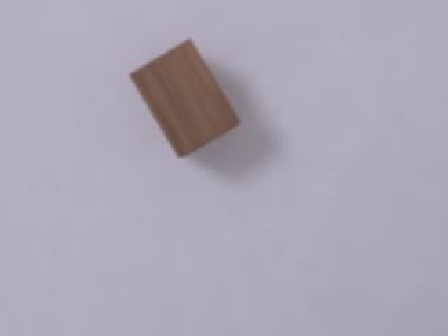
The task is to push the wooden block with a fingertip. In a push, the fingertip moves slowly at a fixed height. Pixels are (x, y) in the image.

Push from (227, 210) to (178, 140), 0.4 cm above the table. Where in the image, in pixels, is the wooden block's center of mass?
(187, 101)

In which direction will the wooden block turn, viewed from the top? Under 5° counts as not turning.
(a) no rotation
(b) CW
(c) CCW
b
